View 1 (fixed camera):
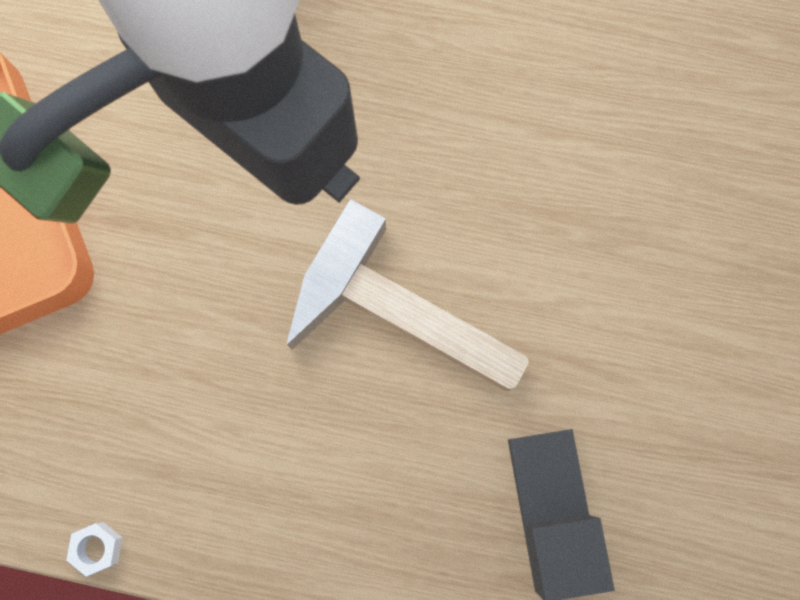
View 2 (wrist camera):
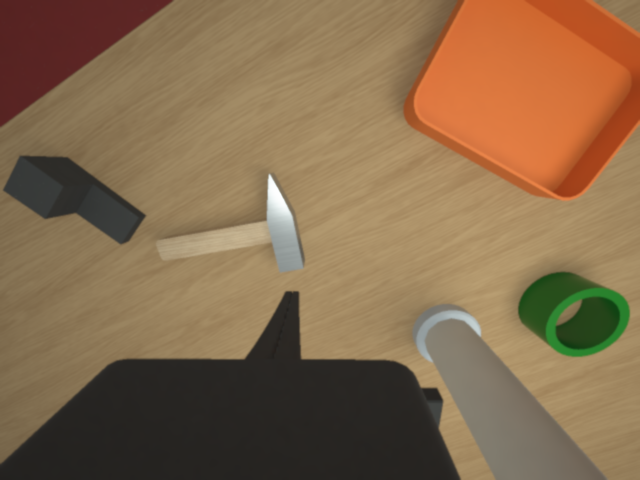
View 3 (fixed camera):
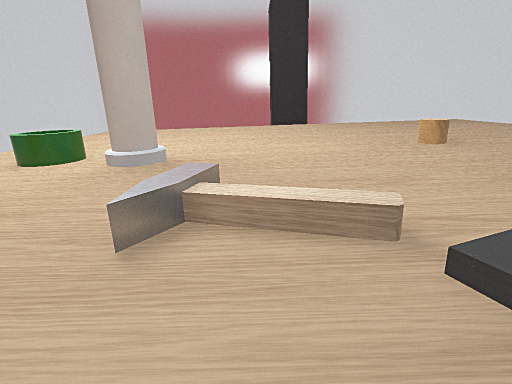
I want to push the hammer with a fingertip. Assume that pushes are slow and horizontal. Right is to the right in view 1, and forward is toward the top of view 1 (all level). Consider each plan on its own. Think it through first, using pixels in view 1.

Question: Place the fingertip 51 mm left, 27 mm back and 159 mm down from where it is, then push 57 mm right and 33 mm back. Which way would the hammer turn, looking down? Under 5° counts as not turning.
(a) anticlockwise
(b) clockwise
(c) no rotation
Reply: Center of mass: (344, 271)
Path: (244, 276) to (318, 318)
Looking along the push, its line passes 41 mm right of the center of mass.
Pushing on the right turns it counterclockwise.
Answer: a

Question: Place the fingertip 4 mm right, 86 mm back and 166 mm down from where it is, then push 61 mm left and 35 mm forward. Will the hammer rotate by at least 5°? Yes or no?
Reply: Center of mass: (344, 271)
Path: (315, 354) to (237, 309)
Looking along the push, its line passes 65 mm left of the center of mass.
Pushing on the left turns it clockwise.
Answer: Yes

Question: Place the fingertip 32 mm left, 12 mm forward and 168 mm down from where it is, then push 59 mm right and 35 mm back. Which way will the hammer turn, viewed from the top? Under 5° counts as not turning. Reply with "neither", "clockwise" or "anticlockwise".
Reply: Center of mass: (344, 271)
Path: (272, 231) to (346, 274)
The line of the push goes through the center of mass.
That leaves almost no lever to turn it.
Answer: neither

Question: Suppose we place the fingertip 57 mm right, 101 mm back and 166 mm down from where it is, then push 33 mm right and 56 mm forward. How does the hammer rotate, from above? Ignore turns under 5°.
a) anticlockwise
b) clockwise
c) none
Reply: Center of mass: (344, 271)
Path: (385, 373) to (428, 300)
Looking along the push, its line passes 66 mm right of the center of mass.
Pushing on the right turns it counterclockwise.
Answer: a
